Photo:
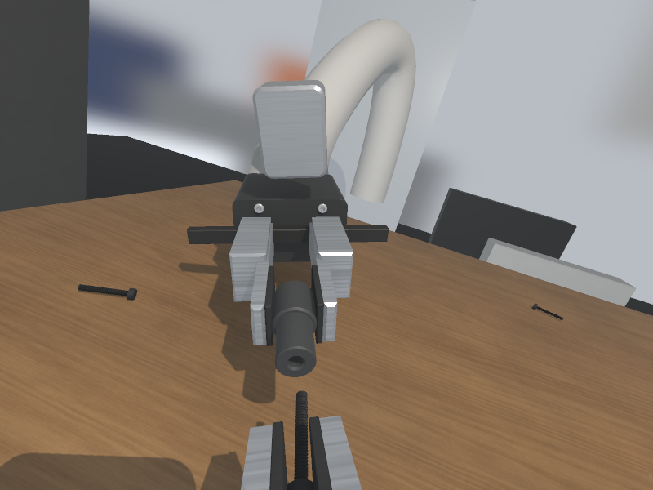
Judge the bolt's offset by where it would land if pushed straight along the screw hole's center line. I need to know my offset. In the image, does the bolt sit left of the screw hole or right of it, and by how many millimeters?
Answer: Right of it, 1.3 mm
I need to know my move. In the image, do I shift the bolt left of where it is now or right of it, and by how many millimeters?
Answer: Left of it, 1.3 mm
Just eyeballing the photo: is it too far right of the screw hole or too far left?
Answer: It's too far right.
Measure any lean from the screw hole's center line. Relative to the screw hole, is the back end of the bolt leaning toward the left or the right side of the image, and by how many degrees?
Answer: Toward the left side, 3 degrees
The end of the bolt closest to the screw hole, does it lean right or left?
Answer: It leans right.
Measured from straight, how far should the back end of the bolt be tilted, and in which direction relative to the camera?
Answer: 2°, toward the camera
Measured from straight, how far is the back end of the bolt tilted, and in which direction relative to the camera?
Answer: 2°, away from the camera
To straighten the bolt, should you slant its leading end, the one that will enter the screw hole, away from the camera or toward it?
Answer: away
